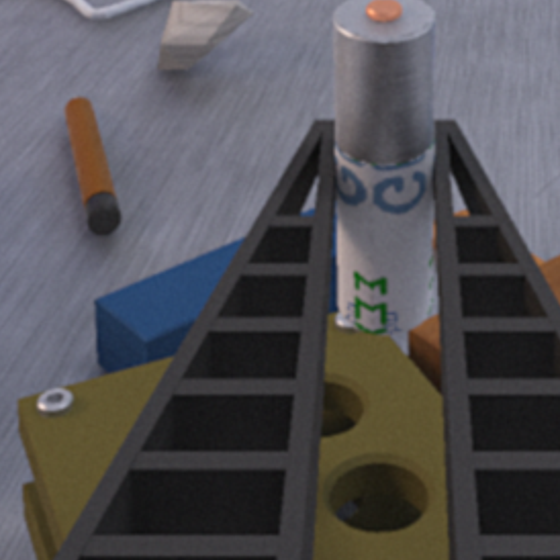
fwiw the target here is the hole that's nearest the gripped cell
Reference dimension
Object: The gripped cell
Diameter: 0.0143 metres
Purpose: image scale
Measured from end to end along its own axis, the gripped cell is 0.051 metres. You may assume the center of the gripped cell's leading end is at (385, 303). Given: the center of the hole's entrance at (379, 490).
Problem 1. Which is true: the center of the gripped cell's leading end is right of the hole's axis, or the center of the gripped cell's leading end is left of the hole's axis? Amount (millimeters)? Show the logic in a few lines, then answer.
Bottom at (385, 303), hole at (379, 490)
Gap along the axis ≈ 32.4 mm
Pushed straight in, it lands at (382, 487)
Its miss has a component of 3.7 px right
Scale that way ≈ 6.32 px/mm
Offset = 3.7 / 6.32 = 0.6 mm
Answer: 0.6 mm right
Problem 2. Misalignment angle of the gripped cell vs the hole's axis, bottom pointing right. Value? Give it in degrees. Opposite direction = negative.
1
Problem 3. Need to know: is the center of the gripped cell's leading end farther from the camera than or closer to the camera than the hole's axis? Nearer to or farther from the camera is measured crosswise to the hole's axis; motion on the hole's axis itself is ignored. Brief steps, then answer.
Bottom at (385, 303), hole at (379, 490)
Gap along the axis ≈ 32.4 mm
Pushed straight in, it lands at (382, 487)
Its miss has a component of 3.4 px farther from the camera
Scale that way ≈ 4.47 px/mm
Offset = 3.4 / 4.47 = 0.8 mm
Answer: farther
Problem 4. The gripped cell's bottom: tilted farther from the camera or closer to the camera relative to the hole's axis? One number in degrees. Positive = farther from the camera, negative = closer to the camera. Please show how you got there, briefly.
If it were straight, the gripped cell would be seen about 58° from end-on
It's seen about 49° from end-on
Its tail end leans 58 - 49 = 9° closer to the camera, so its bottom points farther from the camera
Answer: 9
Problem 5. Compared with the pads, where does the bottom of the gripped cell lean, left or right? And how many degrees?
0 deg
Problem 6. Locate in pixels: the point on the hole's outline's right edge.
(428, 491)
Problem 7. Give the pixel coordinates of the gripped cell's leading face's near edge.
(384, 337)
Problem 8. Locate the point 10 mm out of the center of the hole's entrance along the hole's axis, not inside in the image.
(379, 435)
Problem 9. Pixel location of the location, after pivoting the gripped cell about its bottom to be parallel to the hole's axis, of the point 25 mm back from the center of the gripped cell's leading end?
(387, 152)
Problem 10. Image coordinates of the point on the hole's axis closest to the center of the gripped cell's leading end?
(381, 306)
